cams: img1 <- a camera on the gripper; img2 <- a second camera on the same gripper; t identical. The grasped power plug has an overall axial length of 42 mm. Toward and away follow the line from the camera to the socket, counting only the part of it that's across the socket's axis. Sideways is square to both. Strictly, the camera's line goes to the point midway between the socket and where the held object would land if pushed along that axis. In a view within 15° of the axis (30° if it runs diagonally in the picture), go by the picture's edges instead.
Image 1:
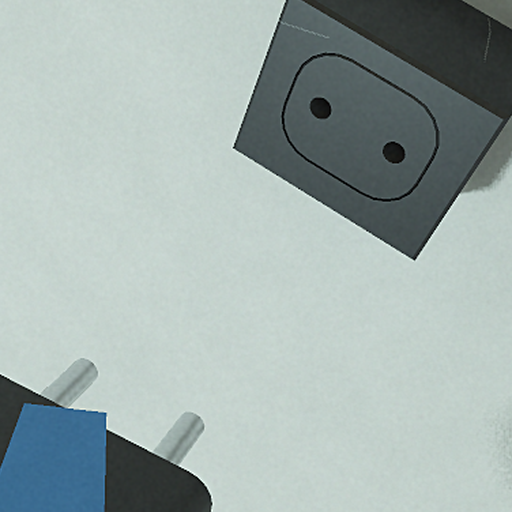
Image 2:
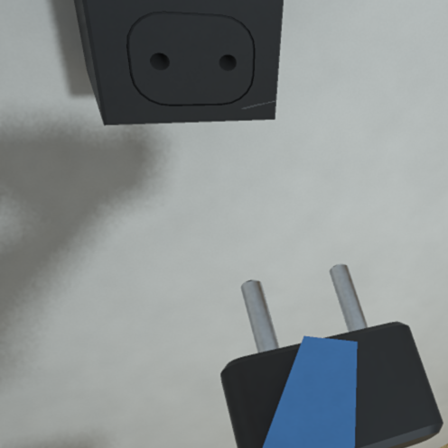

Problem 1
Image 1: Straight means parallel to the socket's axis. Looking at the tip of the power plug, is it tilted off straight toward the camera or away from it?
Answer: Away
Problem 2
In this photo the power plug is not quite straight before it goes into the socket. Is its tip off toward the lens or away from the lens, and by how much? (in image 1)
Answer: Away from the lens, 17°
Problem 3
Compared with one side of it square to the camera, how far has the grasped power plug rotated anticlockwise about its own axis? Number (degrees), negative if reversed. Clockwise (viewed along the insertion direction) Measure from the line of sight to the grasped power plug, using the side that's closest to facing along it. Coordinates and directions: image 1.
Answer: 19
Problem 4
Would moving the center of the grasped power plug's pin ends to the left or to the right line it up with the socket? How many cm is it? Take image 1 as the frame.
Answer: 0.11 cm left
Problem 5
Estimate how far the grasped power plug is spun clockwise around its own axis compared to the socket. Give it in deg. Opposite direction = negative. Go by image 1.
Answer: -6
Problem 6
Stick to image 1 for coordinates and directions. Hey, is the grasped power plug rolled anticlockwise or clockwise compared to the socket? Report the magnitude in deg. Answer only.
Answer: 6° anticlockwise
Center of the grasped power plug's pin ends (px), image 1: (139, 395)
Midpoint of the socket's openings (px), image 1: (357, 130)
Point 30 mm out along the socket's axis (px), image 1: (297, 200)
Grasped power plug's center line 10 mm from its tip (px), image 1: (110, 428)
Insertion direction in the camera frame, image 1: [0.49, -0.63, 0.61]
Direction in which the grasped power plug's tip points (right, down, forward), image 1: [0.35, -0.46, 0.81]
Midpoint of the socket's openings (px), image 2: (194, 62)
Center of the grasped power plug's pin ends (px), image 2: (295, 275)
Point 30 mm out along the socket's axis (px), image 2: (223, 119)
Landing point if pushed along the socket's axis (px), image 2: (190, 62)
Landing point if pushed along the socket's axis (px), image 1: (361, 132)
